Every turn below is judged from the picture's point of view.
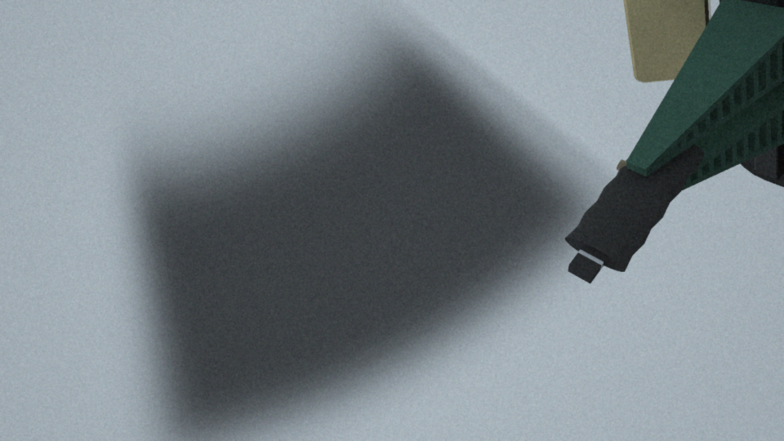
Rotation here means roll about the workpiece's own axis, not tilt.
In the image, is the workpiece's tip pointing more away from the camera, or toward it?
toward
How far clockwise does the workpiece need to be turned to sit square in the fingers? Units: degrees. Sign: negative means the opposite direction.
-18
